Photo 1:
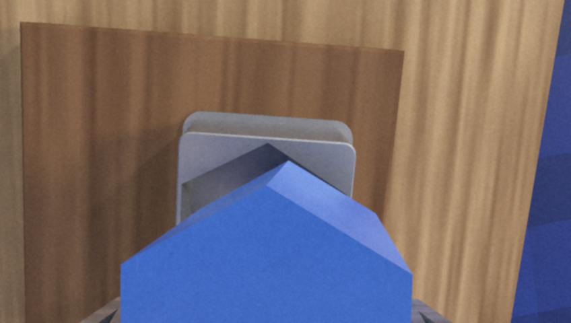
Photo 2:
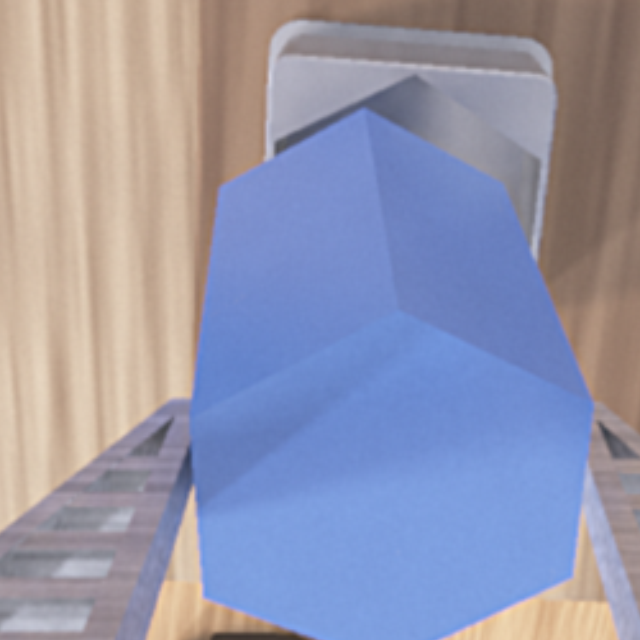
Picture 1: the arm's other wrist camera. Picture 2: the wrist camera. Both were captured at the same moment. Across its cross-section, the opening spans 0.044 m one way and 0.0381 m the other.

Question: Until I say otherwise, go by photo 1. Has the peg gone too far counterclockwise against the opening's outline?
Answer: Yes
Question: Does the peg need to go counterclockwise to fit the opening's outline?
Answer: No
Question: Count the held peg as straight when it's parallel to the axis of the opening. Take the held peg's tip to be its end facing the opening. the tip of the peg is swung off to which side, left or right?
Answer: right
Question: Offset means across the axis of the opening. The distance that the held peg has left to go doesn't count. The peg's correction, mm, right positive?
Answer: -5.5 mm
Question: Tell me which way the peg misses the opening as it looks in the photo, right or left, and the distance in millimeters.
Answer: Right, 5.5 millimeters
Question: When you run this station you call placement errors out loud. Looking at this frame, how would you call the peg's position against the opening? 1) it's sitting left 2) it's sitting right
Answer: 2
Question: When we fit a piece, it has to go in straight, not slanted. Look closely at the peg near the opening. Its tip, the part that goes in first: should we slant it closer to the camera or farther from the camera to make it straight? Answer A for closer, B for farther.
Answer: A
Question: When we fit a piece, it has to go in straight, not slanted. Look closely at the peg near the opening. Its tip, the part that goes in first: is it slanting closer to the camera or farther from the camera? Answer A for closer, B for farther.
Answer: B
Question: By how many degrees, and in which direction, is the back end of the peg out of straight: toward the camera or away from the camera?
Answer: 8°, toward the camera
